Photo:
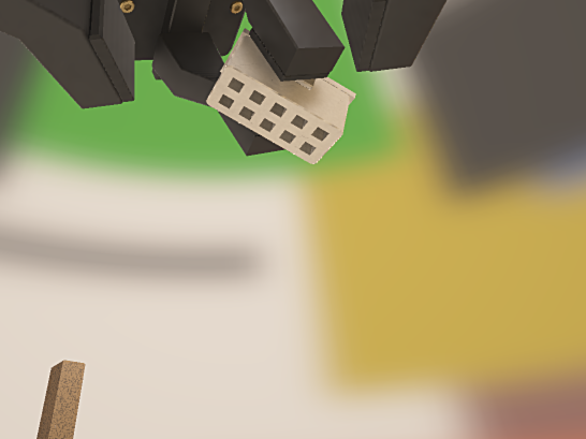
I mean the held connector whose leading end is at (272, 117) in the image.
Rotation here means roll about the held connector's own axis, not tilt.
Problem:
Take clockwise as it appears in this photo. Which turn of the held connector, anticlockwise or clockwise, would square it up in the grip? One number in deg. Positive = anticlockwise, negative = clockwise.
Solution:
+7
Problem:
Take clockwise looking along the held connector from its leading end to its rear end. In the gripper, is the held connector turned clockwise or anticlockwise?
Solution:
Clockwise
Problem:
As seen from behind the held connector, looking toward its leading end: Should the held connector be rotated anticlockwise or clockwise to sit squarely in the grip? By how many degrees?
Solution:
7° clockwise
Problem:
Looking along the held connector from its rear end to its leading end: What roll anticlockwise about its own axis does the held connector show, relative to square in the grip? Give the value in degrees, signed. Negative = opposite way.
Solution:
+7
